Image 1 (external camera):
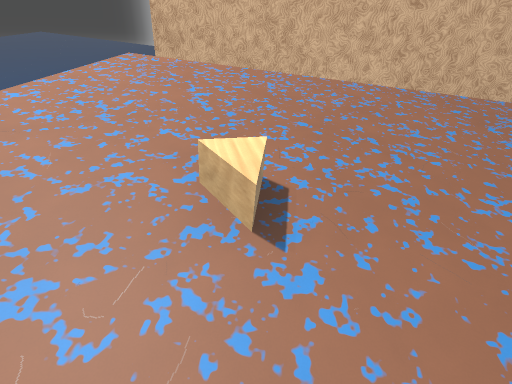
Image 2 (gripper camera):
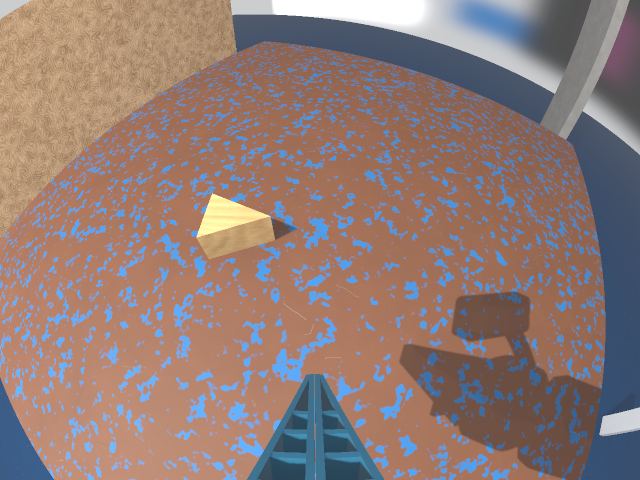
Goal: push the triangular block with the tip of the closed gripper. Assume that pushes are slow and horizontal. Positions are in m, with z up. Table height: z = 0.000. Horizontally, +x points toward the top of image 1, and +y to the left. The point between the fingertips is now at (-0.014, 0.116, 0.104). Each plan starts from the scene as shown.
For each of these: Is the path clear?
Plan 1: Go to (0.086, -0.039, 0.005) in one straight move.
No.
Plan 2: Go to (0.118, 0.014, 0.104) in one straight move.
Yes.
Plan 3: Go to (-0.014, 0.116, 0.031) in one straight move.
Yes.
